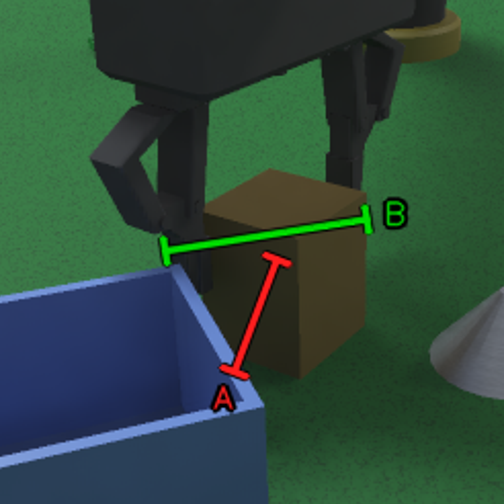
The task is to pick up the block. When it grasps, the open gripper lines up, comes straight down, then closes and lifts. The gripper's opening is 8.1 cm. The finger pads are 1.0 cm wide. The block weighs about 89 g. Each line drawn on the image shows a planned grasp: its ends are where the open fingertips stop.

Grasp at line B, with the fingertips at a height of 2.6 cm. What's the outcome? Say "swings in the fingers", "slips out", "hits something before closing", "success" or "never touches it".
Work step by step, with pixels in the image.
Open fingertips: [165, 251] and [366, 219]
Way in: clear.
The fingers overlap it by 2.8 cm from their tips.
They meet a corner or a slope.
That's too steep for friction to hold.
Answer: slips out
